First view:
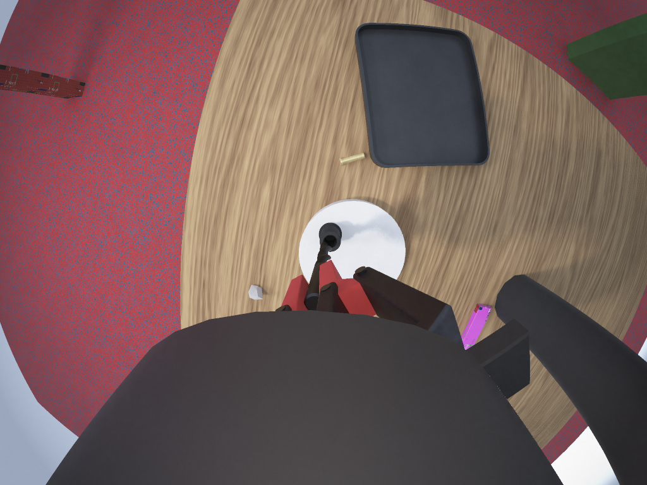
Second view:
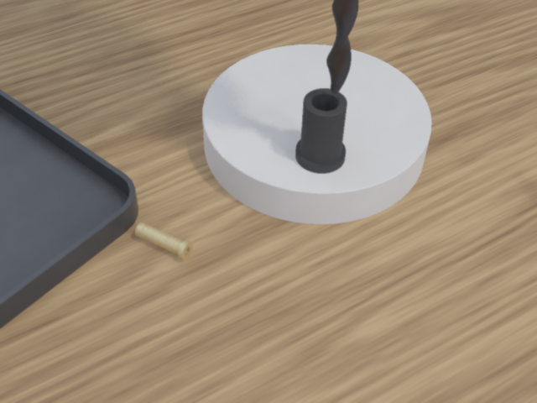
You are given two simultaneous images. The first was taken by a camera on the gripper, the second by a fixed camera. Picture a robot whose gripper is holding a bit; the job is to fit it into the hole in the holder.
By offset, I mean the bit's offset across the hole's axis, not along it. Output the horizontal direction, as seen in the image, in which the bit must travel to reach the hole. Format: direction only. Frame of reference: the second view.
left
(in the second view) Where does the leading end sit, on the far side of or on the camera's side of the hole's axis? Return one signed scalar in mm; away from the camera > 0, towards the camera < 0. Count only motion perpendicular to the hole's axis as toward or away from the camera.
-0.6
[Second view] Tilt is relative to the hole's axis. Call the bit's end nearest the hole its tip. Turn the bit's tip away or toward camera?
toward
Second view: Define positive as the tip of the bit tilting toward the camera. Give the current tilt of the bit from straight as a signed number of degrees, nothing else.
-2
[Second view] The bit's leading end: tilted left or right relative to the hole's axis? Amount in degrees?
Left, 1°
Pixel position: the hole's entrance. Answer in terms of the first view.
(330, 241)
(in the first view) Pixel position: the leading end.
(326, 246)
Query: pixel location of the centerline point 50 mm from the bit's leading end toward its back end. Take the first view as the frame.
(322, 265)
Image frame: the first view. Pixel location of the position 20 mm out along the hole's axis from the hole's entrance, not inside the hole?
(330, 247)
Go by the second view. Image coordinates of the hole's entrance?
(325, 101)
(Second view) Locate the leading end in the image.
(335, 86)
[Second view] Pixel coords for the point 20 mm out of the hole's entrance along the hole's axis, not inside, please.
(329, 62)
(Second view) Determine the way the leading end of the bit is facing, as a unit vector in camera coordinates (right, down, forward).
[-0.02, 0.65, 0.76]
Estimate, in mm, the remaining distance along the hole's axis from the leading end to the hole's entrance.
8.8 mm
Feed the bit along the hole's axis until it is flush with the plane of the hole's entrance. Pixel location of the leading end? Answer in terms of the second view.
(334, 102)
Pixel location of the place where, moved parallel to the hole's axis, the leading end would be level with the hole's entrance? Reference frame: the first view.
(326, 243)
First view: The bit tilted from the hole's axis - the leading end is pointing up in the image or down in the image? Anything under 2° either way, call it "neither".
neither
